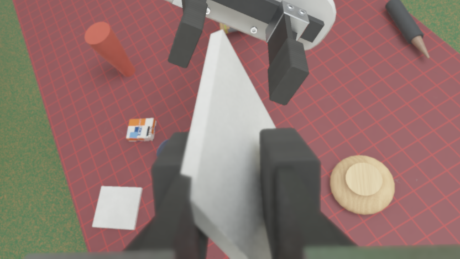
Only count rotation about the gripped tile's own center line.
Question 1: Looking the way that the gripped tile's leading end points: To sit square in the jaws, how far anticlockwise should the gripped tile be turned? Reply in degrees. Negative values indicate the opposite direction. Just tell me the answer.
-23

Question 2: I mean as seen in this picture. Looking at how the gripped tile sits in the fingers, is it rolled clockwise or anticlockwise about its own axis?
Anticlockwise
